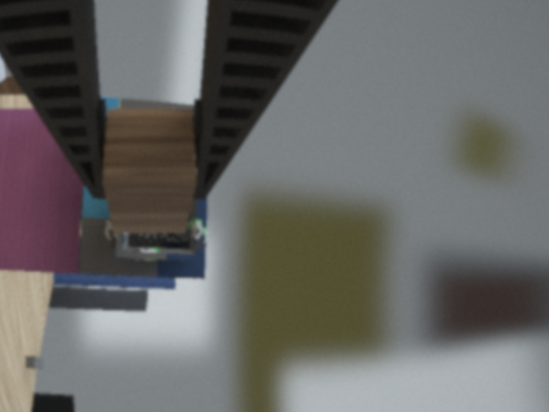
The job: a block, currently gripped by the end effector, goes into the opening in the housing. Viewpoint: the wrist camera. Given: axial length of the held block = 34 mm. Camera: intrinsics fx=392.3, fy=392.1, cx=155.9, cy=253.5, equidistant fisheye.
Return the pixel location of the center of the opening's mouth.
(161, 216)
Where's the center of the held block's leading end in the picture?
(149, 201)
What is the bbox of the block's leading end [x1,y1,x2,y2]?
[113, 171, 184, 233]
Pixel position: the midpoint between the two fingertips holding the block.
(149, 190)
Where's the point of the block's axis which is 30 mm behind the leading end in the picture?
(149, 150)
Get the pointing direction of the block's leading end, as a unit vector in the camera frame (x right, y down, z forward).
[-0.02, 0.32, 0.95]
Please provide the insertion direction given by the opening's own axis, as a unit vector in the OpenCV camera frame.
[-0.13, 0.04, 0.99]
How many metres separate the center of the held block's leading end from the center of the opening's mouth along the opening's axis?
Unclear when looking along the axis: about 0.0110 to 0.0260 m. A side view would settle it.
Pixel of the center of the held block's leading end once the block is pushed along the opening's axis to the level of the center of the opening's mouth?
(144, 208)
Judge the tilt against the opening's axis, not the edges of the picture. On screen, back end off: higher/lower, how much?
Higher, 16°
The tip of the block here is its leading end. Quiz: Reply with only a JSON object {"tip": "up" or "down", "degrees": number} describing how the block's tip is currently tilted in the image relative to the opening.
{"tip": "down", "degrees": 16}
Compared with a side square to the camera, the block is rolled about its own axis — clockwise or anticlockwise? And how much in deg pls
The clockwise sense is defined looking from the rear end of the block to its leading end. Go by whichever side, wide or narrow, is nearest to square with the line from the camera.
0°
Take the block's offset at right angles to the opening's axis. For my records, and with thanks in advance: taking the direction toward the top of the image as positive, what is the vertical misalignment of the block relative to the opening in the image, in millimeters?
+2.8 mm
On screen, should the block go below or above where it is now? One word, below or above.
below
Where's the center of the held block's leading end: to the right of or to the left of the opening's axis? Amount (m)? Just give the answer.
left, 0.0062 m
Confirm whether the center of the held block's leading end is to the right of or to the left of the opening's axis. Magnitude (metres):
left, 0.0062 m
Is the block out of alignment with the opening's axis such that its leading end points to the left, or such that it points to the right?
right
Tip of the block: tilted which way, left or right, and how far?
6° to the right
